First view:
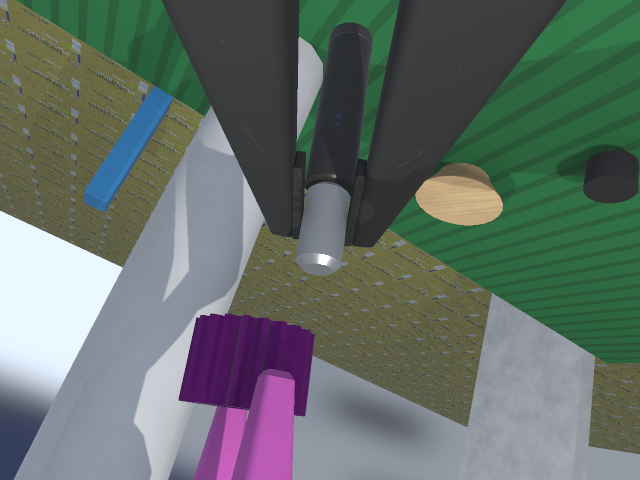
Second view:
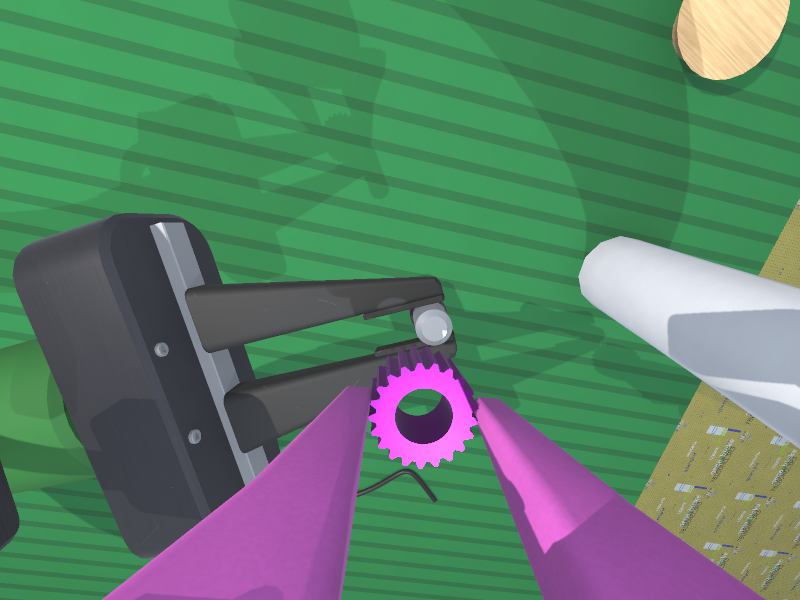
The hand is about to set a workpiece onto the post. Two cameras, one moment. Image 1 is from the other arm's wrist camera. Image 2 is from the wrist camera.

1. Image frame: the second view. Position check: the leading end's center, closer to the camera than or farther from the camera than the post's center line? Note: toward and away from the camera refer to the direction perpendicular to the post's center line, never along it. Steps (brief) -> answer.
The second view: leading end at [417, 391], post at [434, 328]
The first view: leading end at [256, 328], post at [317, 269]
Let g be the gap along the axis, d the offset away from the second view's camera, and s the offset to the right in the second view
s ≈ -9.9 mm
In the second view it looks 15.0 mm out along the axis: 0.25 g + 0.96 d + 0.15 s = 15.0
In the first view it looks 15.4 mm out along the axis: 0.93 g + 0.36 s = 15.4
Solving: g = 20.4 mm, d = 11.9 mm
Final answer: Farther
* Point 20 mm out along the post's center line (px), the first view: [306, 343]
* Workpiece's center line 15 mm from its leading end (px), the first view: [244, 396]
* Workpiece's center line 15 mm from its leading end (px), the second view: [422, 412]
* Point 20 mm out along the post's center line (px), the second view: [441, 344]
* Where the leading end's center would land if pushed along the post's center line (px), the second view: [414, 368]
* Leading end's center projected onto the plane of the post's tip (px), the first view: [271, 248]
